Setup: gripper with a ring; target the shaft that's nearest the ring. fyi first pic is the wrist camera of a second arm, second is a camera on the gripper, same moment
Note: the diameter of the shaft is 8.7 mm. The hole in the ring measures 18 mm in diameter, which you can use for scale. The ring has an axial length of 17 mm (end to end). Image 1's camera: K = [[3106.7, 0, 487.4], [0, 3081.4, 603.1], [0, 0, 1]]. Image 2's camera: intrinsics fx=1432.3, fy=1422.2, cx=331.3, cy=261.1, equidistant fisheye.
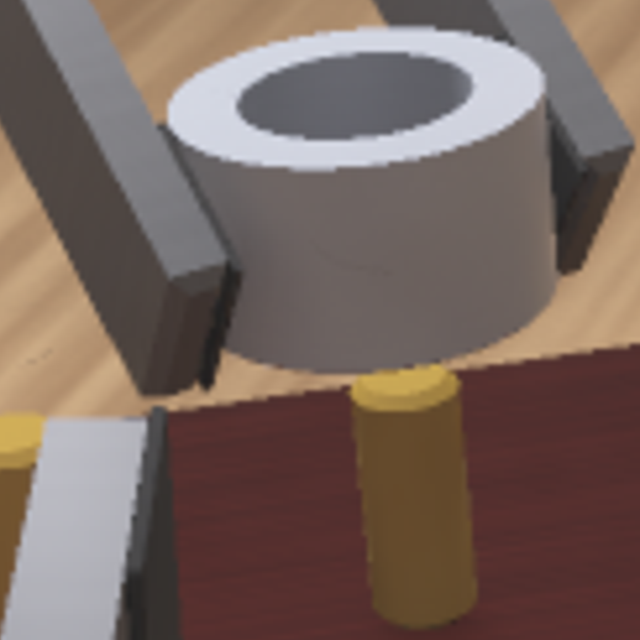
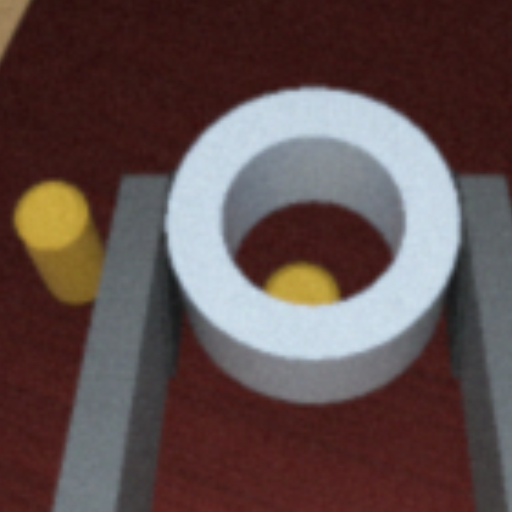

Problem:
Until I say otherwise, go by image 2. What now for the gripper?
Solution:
It's lined up and straight, so guide it straight on.
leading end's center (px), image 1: (375, 294)
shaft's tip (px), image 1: (403, 375)
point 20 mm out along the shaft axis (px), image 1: (379, 142)
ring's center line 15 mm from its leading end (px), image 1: (357, 116)
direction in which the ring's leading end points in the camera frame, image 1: [0.07, 0.86, 0.51]
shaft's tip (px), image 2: (300, 296)
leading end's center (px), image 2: (313, 276)
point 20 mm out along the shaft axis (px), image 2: (298, 231)
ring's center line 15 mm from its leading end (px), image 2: (313, 225)
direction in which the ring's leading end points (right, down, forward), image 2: [-0.01, 0.35, 0.94]
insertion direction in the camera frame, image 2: [-0.01, 0.35, 0.94]
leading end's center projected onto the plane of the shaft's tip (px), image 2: (314, 298)
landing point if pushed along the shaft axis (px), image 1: (384, 379)
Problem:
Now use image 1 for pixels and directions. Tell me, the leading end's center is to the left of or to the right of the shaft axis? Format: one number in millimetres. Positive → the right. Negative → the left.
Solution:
-1.5
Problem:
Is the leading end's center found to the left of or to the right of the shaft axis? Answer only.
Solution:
left
